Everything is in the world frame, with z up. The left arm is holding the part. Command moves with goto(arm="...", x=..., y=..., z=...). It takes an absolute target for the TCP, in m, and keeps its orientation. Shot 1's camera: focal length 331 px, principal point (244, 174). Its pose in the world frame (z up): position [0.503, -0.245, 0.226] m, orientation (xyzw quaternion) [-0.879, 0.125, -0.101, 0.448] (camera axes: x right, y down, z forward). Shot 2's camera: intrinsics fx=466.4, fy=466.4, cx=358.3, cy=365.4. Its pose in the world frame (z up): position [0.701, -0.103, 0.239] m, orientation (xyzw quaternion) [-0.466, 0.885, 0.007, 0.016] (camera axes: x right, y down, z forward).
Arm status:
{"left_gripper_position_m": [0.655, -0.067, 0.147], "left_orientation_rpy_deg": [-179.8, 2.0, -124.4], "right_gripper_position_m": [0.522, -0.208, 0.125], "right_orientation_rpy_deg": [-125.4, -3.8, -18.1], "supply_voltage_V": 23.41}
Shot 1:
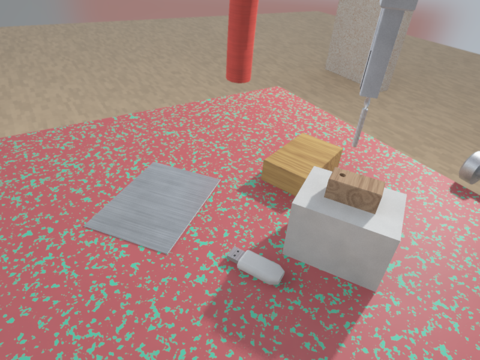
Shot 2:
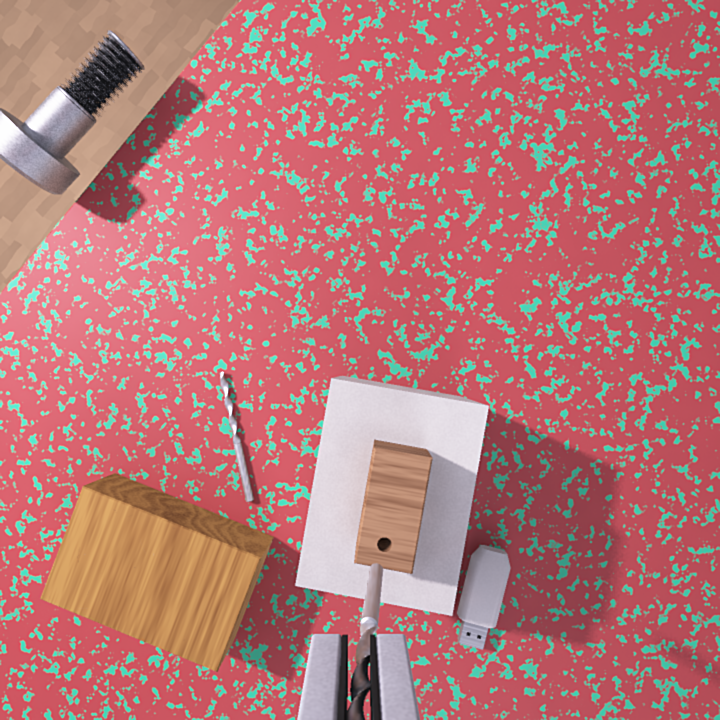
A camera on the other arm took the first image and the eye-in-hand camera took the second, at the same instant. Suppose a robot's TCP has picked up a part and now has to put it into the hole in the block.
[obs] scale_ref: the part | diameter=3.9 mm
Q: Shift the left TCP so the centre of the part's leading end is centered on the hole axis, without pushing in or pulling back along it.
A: goto(arm="left", x=0.651, y=-0.068, z=0.147)
